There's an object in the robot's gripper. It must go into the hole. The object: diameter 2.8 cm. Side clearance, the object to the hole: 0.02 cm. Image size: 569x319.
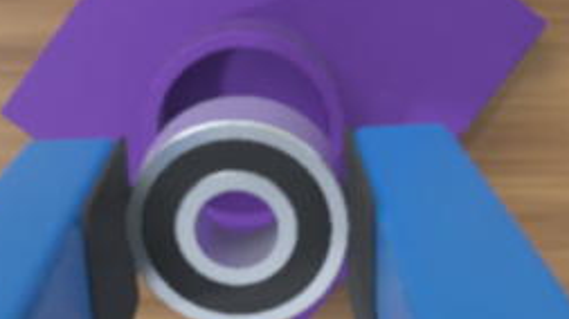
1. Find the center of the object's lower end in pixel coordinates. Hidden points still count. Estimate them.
(242, 196)

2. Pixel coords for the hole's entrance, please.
(243, 132)

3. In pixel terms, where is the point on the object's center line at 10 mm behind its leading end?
(237, 223)

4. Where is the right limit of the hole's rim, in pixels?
(330, 132)

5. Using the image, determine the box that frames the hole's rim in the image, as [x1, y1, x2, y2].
[156, 46, 330, 214]

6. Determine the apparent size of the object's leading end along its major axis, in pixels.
206

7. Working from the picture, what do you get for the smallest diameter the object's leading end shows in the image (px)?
192

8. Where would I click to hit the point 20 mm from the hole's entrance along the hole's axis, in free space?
(241, 166)

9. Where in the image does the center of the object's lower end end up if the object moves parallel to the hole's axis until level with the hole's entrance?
(245, 140)

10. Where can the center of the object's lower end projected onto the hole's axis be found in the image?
(239, 186)

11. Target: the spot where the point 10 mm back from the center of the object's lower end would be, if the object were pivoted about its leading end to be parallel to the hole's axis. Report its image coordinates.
(240, 220)

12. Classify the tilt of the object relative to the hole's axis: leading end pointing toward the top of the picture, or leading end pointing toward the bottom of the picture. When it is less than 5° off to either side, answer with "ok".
ok

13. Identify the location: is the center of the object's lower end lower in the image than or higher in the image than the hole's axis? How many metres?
0.001 m lower

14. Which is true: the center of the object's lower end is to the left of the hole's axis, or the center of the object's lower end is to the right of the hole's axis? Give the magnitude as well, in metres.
0.000 m

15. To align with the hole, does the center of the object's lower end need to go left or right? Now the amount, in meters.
0.000 m
